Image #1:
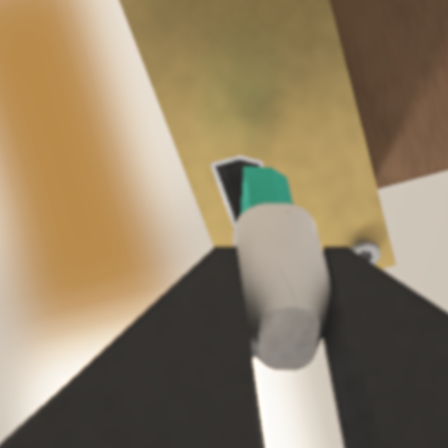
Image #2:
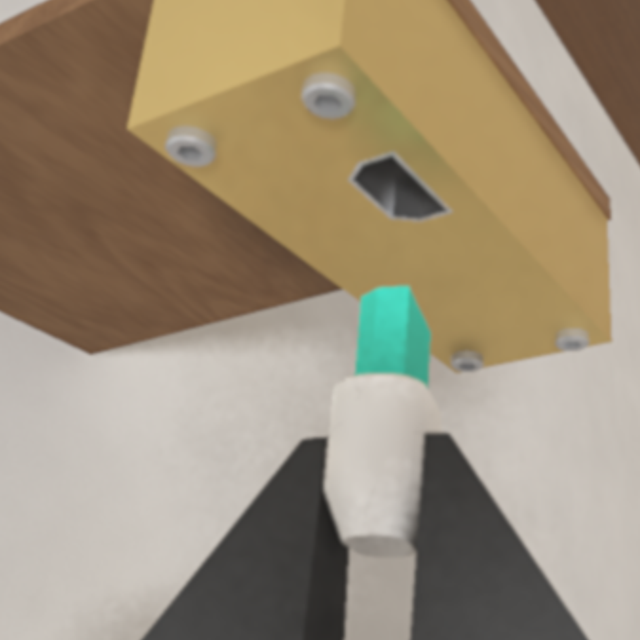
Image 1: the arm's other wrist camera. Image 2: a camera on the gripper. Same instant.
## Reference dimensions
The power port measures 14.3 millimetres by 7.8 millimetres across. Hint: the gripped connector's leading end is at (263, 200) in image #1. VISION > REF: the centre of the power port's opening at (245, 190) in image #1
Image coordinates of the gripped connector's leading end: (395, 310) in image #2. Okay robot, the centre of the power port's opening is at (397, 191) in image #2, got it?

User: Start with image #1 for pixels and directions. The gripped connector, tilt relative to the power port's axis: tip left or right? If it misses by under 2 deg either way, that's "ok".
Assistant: ok
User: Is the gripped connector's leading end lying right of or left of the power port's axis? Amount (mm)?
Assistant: 3 mm right
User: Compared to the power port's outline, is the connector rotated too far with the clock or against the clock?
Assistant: with
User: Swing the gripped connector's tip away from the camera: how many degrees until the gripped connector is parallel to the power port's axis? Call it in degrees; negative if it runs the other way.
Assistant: 0
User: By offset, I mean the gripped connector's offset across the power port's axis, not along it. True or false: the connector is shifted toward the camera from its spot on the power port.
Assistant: True
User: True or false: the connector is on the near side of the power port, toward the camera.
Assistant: True
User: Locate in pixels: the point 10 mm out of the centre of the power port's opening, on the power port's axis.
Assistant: (250, 223)
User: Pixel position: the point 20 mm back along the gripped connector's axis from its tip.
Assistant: (277, 277)
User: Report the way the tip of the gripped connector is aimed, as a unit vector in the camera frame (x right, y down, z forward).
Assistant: [0.00, -0.53, 0.85]
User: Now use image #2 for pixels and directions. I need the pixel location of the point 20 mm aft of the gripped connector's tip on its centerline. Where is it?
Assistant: (386, 446)
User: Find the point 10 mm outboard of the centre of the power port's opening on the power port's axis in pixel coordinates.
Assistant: (392, 254)
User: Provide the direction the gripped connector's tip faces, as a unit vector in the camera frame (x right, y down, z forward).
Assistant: [0.01, -0.92, 0.40]
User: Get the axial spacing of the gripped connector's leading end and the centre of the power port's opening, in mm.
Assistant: 14
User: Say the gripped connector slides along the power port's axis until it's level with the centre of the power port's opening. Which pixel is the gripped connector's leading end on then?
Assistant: (401, 223)
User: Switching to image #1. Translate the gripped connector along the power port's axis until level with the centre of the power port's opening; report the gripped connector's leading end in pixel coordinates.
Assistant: (255, 155)
